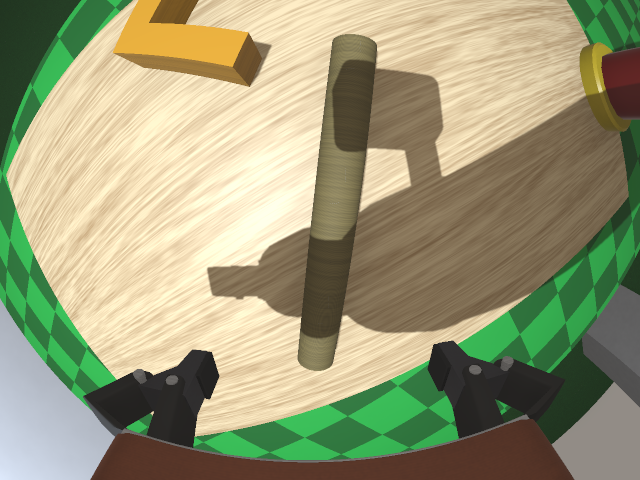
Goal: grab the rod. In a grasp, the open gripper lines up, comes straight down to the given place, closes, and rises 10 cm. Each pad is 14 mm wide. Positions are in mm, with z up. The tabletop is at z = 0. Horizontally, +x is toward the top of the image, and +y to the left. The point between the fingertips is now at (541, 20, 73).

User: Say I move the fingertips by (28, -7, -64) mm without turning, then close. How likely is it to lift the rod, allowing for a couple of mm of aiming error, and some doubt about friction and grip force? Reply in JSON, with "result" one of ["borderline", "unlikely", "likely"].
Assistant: {"result": "likely"}

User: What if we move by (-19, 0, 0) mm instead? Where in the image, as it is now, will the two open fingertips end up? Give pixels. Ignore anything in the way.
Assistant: (225, 394) and (420, 388)

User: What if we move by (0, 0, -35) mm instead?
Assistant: (237, 319) and (405, 314)

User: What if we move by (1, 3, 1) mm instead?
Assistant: (208, 362) and (424, 356)

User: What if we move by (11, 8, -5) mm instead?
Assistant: (198, 333) and (414, 328)
